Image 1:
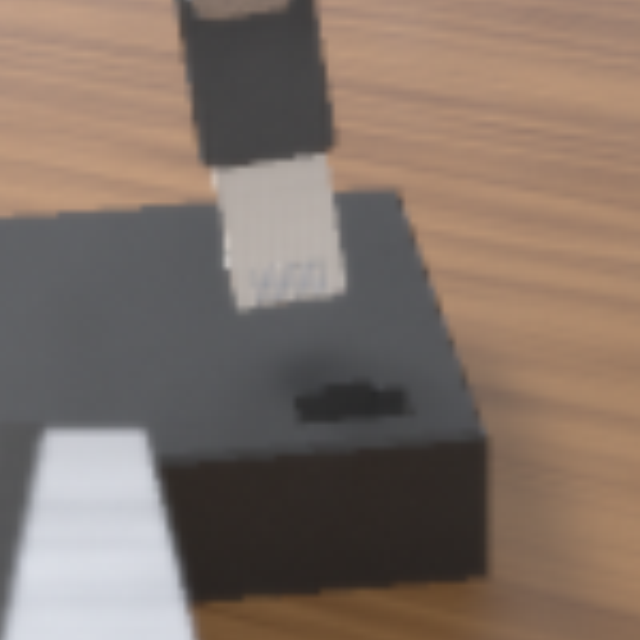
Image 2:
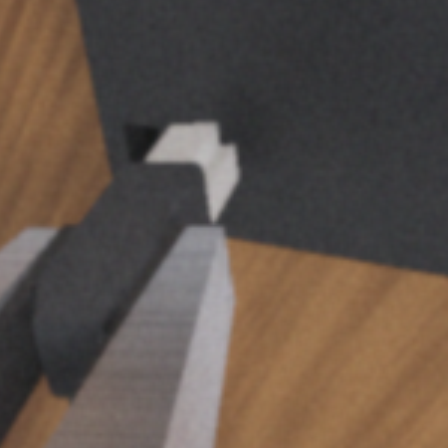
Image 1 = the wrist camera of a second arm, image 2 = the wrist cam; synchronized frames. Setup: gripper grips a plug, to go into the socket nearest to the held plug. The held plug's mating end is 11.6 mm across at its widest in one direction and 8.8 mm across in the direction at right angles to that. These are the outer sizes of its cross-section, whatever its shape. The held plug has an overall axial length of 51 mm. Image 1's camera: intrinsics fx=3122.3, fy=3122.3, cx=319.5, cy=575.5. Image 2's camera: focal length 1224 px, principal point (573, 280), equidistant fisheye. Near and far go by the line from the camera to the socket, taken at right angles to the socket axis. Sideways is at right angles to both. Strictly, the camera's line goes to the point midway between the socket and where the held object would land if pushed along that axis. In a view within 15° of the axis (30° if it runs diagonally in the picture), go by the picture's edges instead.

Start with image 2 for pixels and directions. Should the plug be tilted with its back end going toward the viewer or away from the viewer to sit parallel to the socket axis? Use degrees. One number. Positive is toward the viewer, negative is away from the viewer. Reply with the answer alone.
-17
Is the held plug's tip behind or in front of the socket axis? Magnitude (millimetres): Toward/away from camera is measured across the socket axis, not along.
14.5 mm in front
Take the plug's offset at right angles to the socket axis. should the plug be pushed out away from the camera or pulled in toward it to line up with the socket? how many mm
pushed out away from the camera, 14.5 mm
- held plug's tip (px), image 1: (290, 299)
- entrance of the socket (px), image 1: (353, 405)
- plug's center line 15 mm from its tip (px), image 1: (268, 158)
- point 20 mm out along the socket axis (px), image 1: (346, 223)
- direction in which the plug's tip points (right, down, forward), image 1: [0.15, 0.97, 0.19]
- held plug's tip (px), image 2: (199, 161)
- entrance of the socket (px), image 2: (146, 159)
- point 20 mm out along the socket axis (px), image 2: (69, 225)
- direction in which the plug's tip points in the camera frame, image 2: [0.00, -0.49, 0.87]
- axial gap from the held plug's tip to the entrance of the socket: 6.0 mm
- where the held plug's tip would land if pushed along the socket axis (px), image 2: (221, 142)
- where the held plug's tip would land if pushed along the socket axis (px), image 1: (292, 351)
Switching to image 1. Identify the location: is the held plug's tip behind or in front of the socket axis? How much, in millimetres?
14.3 mm behind
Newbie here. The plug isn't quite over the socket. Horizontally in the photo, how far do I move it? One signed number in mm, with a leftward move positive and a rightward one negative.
-6.1 mm
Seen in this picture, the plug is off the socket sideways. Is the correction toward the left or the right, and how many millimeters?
Toward the right, 6.1 mm
